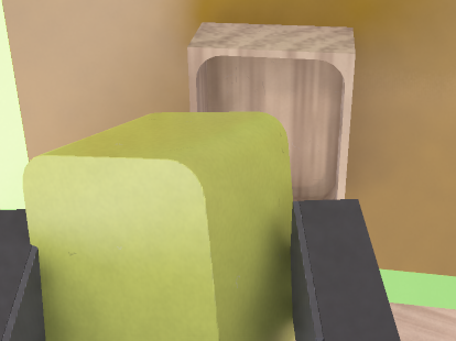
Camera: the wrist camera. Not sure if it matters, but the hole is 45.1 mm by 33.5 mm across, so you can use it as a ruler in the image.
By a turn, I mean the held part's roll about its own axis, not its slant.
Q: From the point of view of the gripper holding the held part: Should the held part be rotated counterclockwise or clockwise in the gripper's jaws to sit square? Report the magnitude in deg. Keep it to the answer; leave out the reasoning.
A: Clockwise, 4 deg

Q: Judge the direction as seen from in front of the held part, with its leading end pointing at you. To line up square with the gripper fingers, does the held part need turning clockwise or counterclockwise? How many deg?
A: Counterclockwise, 4 deg

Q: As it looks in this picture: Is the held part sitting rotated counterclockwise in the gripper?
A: Yes
